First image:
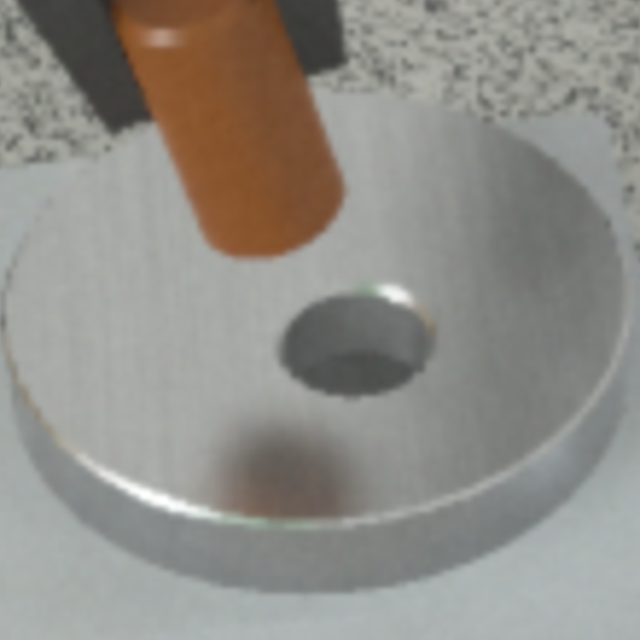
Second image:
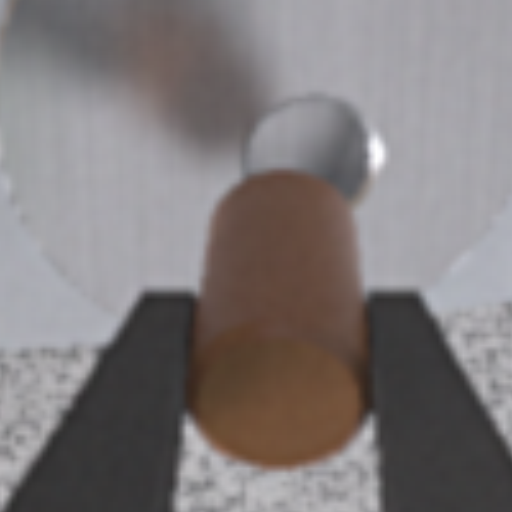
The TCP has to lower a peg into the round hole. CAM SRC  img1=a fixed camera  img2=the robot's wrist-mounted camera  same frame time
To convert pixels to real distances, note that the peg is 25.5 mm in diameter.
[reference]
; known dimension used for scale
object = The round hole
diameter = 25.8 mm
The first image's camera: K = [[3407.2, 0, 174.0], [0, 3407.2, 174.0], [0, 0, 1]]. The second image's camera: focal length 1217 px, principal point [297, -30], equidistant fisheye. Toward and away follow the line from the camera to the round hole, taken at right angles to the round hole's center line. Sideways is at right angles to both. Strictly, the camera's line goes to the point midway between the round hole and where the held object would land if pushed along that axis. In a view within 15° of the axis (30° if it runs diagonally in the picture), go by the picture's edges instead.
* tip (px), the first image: [275, 212]
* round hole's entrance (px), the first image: [355, 338]
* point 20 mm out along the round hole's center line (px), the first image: [351, 254]
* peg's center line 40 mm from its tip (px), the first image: [206, 38]
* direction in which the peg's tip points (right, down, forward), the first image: [0.29, 0.70, 0.65]
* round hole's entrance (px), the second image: [311, 163]
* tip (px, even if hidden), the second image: [283, 232]
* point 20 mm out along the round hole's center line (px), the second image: [337, 205]
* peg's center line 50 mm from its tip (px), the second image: [279, 396]
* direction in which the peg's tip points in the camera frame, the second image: [0.00, -0.25, 0.97]
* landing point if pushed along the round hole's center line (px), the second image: [249, 164]
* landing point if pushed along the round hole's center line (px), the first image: [284, 342]

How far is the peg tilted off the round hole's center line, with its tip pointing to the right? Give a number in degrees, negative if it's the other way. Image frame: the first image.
13

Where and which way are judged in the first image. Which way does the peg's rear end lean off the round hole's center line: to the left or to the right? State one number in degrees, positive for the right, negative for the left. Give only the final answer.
-13

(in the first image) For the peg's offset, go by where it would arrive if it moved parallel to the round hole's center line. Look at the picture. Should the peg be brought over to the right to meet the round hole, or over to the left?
right

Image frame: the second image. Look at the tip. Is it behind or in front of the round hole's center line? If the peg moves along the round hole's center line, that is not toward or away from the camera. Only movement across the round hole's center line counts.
in front
